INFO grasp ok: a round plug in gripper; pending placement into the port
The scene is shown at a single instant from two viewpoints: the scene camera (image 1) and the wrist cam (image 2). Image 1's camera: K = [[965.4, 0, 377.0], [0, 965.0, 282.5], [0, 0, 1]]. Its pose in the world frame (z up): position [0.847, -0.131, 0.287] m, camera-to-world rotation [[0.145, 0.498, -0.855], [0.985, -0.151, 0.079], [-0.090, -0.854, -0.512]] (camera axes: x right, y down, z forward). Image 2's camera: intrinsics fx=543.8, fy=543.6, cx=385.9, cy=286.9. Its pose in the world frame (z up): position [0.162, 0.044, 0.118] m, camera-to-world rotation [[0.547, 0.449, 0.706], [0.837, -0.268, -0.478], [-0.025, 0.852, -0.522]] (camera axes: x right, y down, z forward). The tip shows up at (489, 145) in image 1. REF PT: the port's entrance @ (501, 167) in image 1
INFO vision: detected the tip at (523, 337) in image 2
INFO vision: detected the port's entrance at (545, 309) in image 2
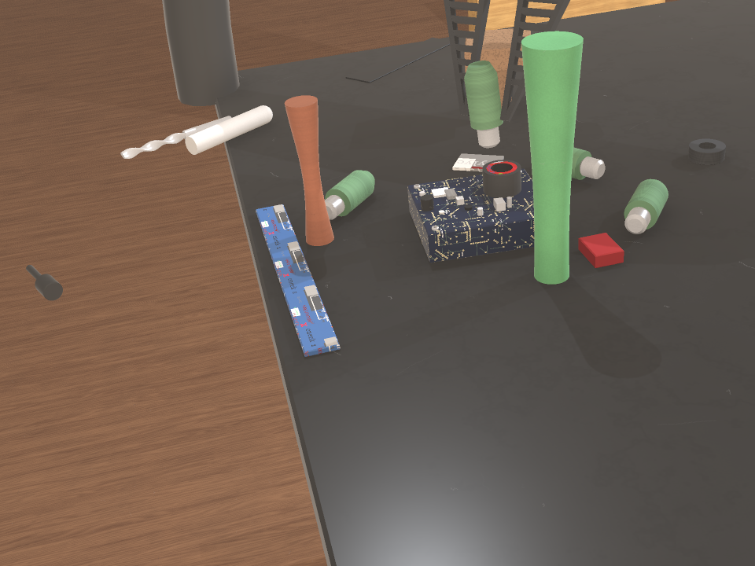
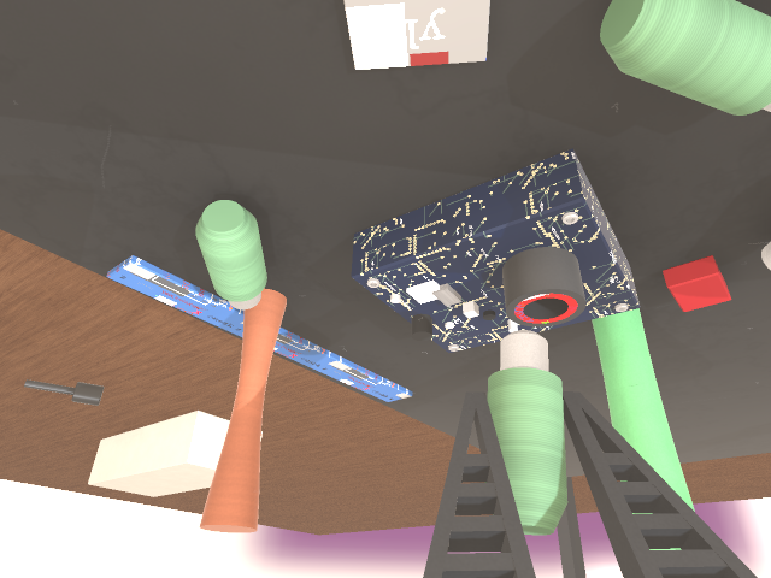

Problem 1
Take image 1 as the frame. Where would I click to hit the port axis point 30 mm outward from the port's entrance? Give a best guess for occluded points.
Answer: (500, 122)
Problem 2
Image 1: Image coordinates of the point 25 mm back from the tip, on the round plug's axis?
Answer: (484, 106)
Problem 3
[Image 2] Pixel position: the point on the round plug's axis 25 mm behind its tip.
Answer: (524, 421)
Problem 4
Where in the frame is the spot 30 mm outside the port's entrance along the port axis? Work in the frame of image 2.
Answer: (559, 402)
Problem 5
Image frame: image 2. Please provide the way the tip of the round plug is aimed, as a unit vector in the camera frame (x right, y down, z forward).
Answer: [0.12, -0.84, 0.52]
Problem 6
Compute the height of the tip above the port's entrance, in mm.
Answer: 12.3
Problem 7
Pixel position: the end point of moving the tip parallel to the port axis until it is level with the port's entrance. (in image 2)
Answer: (519, 300)
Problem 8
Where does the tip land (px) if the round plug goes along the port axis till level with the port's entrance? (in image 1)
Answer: (490, 163)
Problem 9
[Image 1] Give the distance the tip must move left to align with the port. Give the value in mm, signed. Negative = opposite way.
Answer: -6.9
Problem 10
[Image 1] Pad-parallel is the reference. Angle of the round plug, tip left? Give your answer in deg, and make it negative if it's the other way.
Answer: -8
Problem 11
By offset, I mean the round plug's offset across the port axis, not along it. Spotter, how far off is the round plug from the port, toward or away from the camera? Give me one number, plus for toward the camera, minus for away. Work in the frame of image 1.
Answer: -7.4 mm
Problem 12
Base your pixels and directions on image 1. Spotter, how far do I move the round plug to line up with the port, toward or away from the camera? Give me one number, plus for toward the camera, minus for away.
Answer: +7.4 mm
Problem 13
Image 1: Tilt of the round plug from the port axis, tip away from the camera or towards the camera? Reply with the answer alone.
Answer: Towards
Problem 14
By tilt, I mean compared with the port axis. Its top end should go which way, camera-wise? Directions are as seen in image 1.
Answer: Toward the camera.
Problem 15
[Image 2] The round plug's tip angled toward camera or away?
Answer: away
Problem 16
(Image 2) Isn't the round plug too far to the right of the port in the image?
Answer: No
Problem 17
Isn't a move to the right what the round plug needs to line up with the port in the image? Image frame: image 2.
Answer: Yes
